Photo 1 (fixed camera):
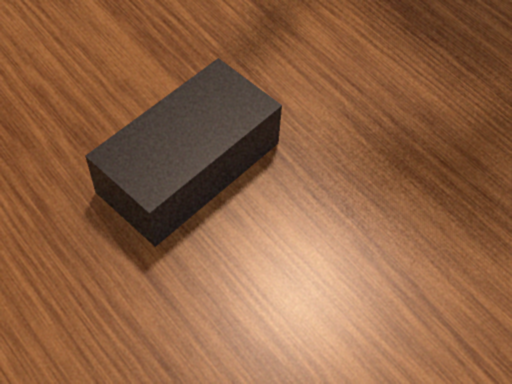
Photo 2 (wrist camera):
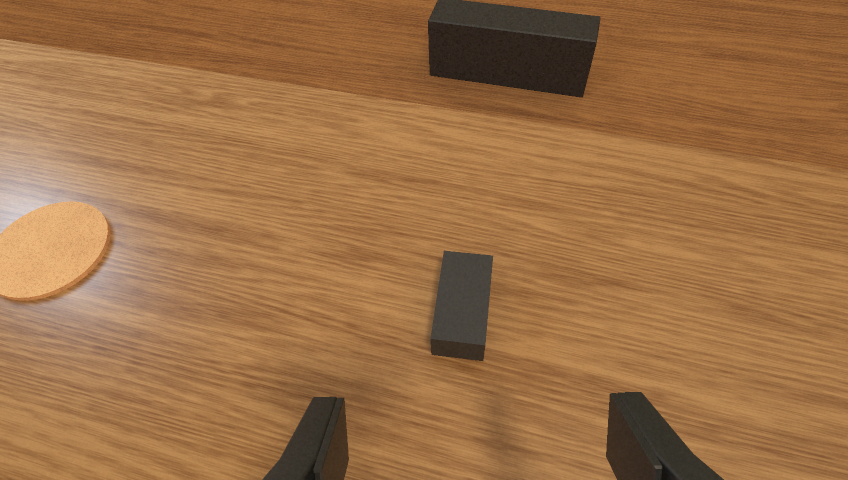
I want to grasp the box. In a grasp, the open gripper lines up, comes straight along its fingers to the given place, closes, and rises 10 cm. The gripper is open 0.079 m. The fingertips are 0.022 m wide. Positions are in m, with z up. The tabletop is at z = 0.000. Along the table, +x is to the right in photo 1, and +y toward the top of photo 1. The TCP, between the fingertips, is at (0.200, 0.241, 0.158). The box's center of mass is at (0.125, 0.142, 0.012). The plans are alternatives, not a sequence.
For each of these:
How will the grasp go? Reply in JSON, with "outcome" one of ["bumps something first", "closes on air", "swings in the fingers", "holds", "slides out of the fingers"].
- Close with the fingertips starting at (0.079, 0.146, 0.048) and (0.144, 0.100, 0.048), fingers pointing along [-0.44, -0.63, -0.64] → {"outcome": "closes on air"}
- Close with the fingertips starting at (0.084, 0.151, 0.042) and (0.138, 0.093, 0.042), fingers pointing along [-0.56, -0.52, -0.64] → {"outcome": "closes on air"}
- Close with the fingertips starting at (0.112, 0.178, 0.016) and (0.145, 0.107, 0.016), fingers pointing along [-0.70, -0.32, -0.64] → {"outcome": "holds"}
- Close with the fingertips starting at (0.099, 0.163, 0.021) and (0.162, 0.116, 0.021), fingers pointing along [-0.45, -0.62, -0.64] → {"outcome": "holds"}
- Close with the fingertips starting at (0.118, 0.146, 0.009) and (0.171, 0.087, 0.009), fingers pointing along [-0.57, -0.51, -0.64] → {"outcome": "bumps something first"}
